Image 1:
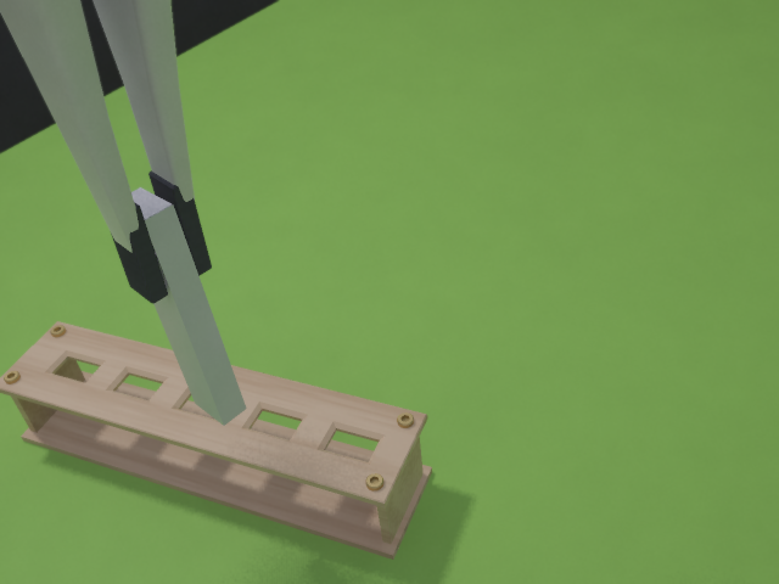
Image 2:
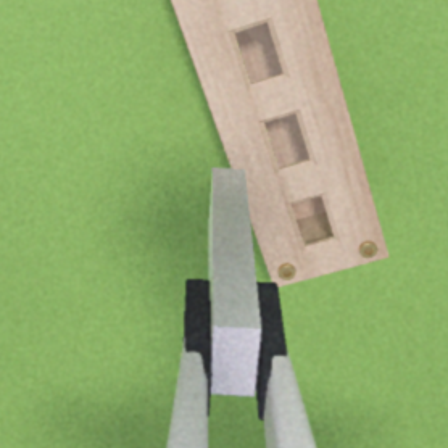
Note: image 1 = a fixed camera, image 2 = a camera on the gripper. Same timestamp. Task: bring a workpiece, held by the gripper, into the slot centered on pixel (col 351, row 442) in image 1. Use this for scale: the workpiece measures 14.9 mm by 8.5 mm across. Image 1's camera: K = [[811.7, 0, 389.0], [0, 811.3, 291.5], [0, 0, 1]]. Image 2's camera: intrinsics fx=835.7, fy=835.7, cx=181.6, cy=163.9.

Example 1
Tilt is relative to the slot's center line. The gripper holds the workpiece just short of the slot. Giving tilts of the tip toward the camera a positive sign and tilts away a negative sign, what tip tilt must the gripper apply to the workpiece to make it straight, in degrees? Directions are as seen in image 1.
-2.7°
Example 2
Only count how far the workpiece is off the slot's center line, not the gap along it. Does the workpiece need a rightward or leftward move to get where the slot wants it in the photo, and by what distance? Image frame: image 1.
Rightward, 36 mm
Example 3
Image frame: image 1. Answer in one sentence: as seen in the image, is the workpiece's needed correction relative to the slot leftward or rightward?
Its needed correction is rightward.
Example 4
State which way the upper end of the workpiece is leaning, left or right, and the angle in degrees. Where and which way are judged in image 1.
Left, 2.3 degrees
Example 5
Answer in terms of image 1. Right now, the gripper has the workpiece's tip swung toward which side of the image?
Right
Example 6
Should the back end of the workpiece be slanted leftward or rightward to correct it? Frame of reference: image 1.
It should be slanted rightward.
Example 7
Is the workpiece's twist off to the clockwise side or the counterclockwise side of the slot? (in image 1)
clockwise
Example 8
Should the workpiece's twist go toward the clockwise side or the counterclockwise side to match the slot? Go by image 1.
counterclockwise
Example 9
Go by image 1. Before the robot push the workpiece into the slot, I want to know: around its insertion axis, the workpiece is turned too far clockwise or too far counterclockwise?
Too far clockwise
